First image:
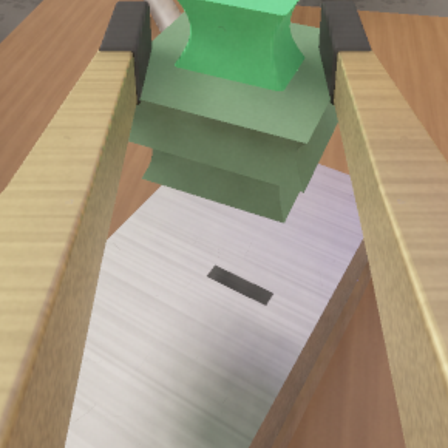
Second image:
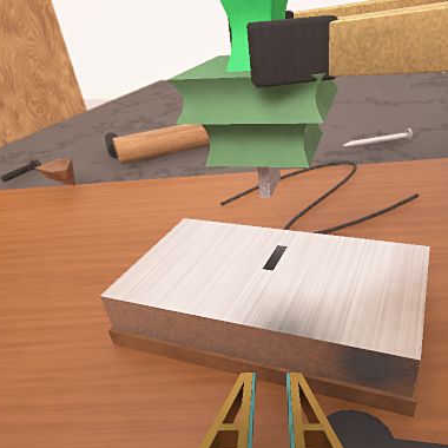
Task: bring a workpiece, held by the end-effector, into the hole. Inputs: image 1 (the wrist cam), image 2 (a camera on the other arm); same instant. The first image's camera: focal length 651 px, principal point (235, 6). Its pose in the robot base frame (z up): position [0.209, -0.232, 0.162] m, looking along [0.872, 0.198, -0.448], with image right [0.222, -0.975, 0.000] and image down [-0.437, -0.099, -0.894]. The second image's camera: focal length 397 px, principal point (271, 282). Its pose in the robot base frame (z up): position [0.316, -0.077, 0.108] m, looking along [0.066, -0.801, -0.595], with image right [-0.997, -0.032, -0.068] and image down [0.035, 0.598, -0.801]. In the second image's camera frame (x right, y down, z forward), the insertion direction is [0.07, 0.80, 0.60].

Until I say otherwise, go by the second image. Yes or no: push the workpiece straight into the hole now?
No. Turn the workpiece 7° clockwise, as seen from its back end. Then slide it straight in.
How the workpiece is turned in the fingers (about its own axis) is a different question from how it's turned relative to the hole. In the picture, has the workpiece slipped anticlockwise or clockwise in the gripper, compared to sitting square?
clockwise
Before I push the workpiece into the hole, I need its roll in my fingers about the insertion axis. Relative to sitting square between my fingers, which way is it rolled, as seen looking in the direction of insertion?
Clockwise
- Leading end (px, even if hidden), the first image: (239, 199)
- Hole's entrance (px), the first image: (239, 284)
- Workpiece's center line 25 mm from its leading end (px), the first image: (240, 112)
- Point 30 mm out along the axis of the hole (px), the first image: (240, 195)
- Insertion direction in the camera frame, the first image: [0.00, 0.89, 0.45]
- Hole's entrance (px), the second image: (275, 257)
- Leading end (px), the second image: (270, 187)
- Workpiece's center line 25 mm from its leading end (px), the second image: (265, 111)
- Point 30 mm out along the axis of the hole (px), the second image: (270, 184)
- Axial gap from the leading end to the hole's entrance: 28.8 mm
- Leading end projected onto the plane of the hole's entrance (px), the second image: (275, 257)
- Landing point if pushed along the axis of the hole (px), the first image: (239, 285)
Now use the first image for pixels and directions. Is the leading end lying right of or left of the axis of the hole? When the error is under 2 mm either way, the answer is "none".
none
